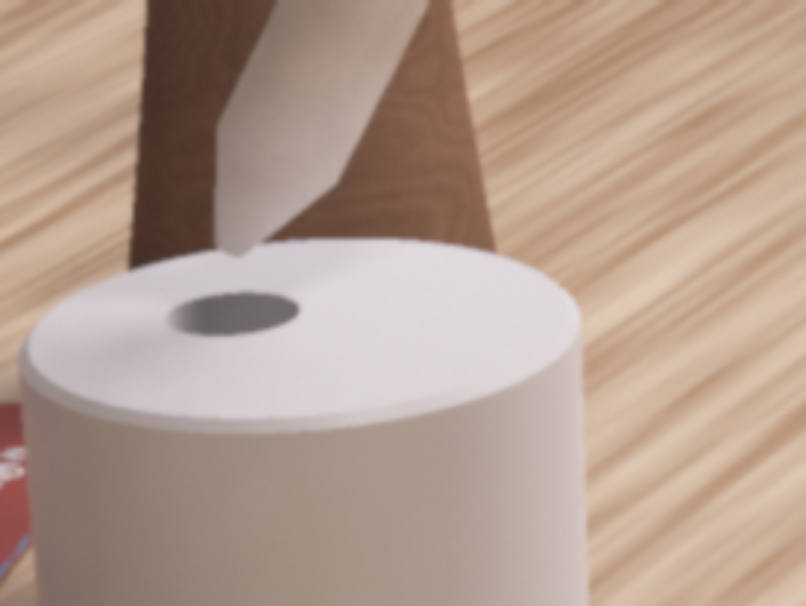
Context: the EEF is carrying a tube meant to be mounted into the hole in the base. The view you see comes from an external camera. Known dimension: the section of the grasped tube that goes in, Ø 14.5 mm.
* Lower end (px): (229, 247)
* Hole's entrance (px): (232, 314)
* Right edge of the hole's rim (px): (300, 308)
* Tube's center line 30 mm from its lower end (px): (343, 20)
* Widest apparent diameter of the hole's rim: 136 px
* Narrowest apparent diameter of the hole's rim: 43 px
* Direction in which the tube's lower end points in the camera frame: [-0.33, 0.70, 0.63]
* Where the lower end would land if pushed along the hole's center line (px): (233, 309)
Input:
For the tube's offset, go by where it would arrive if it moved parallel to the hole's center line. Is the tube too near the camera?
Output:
No
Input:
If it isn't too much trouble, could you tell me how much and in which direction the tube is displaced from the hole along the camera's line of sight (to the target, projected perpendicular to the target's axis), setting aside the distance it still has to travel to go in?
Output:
1.6 mm away from the camera
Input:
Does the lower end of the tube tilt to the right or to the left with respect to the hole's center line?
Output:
Left
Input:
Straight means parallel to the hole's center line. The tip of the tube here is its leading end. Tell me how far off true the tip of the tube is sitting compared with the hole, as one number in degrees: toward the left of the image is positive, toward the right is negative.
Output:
26.8°
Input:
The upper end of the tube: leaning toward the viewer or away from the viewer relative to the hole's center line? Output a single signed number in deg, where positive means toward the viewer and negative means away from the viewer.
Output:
12.7
